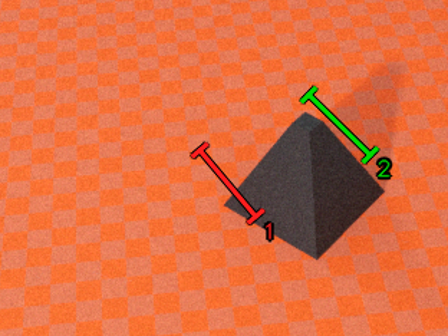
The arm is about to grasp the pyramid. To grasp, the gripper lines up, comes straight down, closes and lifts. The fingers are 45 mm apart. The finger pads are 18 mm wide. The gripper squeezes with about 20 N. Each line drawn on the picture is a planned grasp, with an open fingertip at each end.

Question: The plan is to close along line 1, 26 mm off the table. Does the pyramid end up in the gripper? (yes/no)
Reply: no
